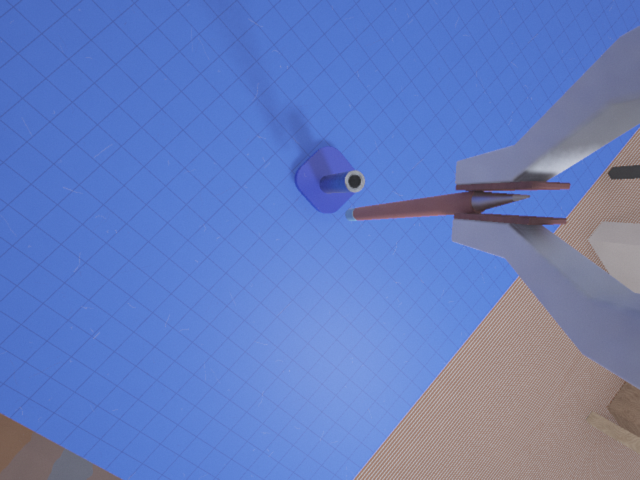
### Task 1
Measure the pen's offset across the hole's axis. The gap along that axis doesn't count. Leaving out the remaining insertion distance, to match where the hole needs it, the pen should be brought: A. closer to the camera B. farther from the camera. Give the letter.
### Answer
B

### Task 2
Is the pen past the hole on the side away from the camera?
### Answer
No

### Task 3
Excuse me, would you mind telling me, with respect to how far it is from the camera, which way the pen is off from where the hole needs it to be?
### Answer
Too near the camera

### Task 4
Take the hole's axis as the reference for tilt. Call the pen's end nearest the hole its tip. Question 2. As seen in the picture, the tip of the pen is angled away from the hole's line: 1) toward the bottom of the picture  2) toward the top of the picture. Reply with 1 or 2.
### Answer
1

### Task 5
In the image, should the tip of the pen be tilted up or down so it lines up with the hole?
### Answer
up

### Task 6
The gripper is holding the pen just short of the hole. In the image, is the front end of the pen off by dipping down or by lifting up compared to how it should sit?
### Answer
down

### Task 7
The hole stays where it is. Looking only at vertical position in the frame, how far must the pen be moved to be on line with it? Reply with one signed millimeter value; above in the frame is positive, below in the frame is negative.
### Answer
+19 mm

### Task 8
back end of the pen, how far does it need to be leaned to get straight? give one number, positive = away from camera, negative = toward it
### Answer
-2°
